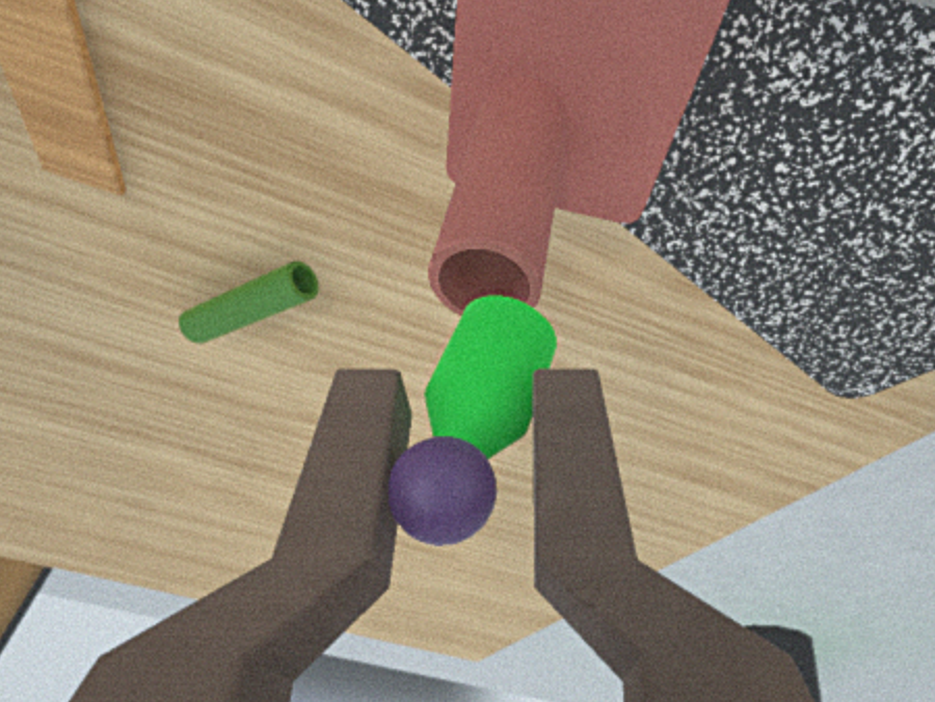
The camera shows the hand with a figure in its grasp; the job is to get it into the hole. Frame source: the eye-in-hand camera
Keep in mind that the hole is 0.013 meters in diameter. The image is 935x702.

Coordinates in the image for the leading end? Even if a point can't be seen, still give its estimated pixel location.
(510, 331)
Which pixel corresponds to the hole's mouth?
(484, 285)
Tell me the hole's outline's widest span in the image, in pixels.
93 px
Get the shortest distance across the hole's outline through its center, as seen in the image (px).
67 px
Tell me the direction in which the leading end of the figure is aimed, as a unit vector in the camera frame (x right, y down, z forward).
[0.28, -0.78, 0.56]
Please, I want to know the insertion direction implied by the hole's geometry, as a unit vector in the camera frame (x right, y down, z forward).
[0.13, -0.81, 0.57]
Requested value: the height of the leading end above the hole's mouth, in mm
9.4 mm
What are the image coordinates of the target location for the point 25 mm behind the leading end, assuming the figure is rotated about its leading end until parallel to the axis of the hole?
(475, 509)
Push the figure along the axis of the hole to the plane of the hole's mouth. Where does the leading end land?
(519, 280)
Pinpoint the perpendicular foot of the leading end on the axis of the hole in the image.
(472, 335)
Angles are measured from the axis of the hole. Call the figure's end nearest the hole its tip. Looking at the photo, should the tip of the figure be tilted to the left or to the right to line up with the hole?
To the left.
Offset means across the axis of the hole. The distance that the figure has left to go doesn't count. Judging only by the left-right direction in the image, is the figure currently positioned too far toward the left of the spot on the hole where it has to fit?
No
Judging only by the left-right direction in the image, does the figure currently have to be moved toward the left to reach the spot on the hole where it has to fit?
Yes
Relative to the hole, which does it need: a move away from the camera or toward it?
away
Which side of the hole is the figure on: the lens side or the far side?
the lens side
